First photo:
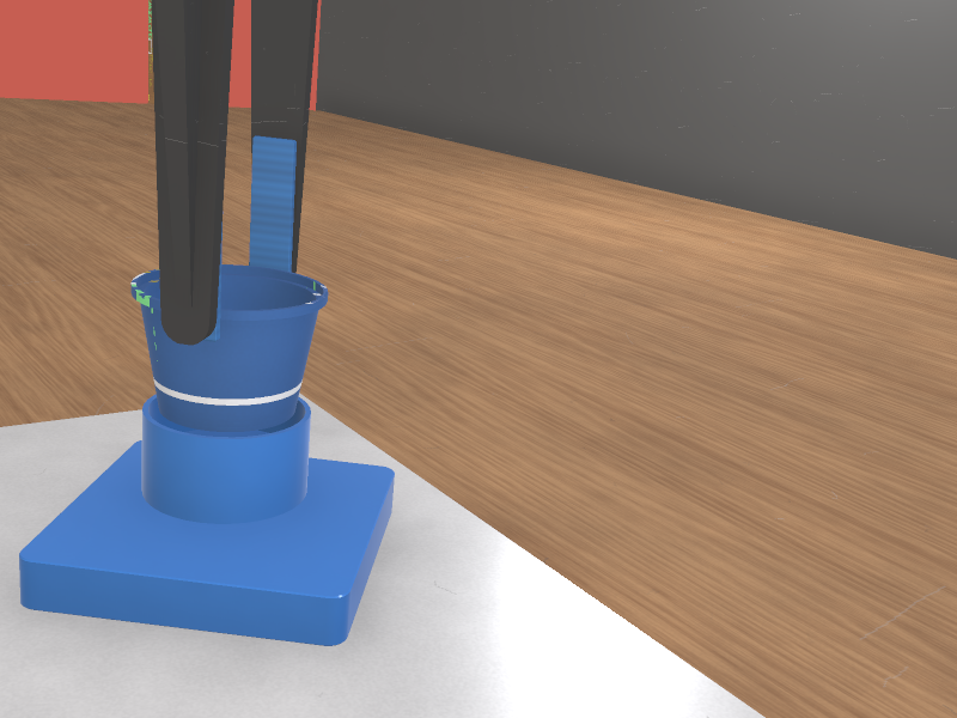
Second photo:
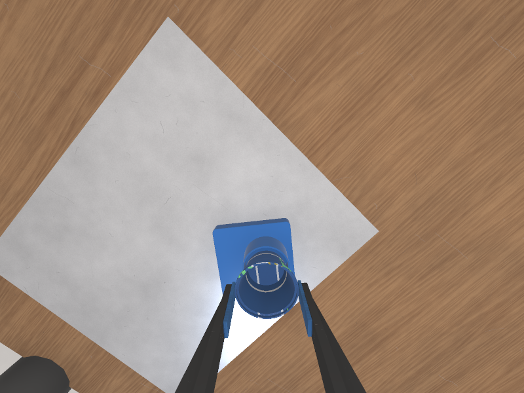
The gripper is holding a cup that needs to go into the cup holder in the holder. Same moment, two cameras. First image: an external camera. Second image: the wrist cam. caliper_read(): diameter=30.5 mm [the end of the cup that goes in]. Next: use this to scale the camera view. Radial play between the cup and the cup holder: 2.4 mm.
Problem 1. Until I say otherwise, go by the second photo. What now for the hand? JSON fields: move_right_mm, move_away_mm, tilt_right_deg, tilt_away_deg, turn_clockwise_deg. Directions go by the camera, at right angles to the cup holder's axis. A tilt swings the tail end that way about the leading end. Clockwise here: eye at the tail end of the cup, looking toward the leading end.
{"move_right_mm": 0.0, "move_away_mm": 0.1, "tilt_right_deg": 0, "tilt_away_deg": 0, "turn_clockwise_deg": 0}
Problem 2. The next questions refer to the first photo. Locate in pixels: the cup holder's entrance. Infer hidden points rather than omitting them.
(228, 408)
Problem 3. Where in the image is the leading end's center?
(227, 407)
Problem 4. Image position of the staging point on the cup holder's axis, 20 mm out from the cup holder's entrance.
(230, 325)
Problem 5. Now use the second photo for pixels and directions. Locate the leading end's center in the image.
(266, 268)
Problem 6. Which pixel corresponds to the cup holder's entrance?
(266, 268)
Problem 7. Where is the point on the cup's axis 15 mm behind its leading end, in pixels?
(266, 279)
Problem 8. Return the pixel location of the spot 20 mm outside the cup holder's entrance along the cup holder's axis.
(266, 283)
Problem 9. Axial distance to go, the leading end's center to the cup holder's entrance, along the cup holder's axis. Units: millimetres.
0.2 mm
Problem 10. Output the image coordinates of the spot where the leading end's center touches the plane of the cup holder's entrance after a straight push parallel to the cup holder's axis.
(266, 268)
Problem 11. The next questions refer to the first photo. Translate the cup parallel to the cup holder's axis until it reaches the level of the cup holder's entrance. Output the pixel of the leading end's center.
(227, 408)
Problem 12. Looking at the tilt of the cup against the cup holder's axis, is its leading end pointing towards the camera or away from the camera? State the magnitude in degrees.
0°
